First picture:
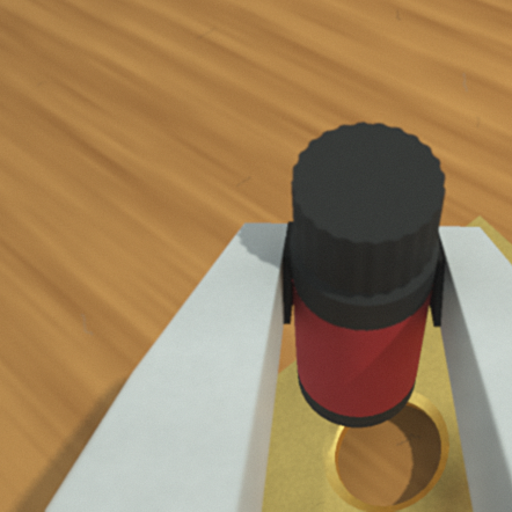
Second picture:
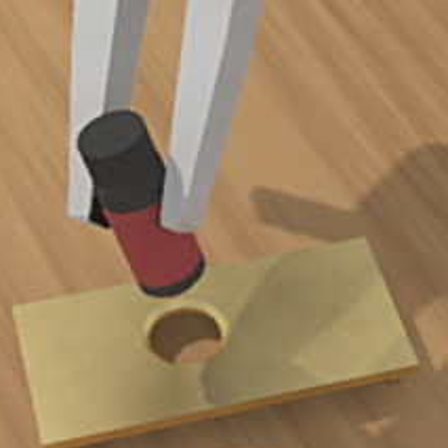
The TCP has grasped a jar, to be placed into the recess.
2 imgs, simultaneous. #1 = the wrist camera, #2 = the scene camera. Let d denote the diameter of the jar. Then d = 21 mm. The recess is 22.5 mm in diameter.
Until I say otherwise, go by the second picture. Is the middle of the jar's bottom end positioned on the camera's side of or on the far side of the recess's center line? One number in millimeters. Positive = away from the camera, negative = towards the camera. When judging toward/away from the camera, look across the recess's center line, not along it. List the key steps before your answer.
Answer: The second picture: leading end at [173, 276], recess at [185, 331]
The first picture: leading end at [356, 377], recess at [384, 447]
Let g be the gap along the axis, d the offset away from the second picture's camera, and s the offset to the right in the second picture
s ≈ -3.1 mm
In the second picture it looks 16.2 mm out along the axis: 0.63 g + 0.78 d = 16.2
In the first picture it looks 12.8 mm out along the axis: 0.43 g - 0.89 d + 0.16 s = 12.8
Solving: g = 27.7 mm, d = -1.6 mm
Answer: -1.6
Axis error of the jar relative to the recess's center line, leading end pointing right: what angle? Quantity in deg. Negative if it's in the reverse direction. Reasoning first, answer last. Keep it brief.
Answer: Leading end at [173, 276]
50 mm back along its center line: [118, 151]
If it were straight, that would be at [171, 158]
The difference has a component of 53.0 px left
At about 3.62 px/mm, that's 53.0 / 3.62 = 14.6 mm
Its tail end leans asin(14.6 / 50) = 17° that way, so its leading end points right
Answer: 17
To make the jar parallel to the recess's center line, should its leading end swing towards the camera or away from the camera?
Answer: away
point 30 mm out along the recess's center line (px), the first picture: [340, 386]
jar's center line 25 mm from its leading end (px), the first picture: [360, 306]
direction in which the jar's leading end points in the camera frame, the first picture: [-0.03, 0.57, 0.82]
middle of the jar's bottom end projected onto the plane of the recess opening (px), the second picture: [175, 335]
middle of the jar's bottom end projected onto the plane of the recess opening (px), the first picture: [395, 434]
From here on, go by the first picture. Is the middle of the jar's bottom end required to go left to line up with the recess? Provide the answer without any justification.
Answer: yes
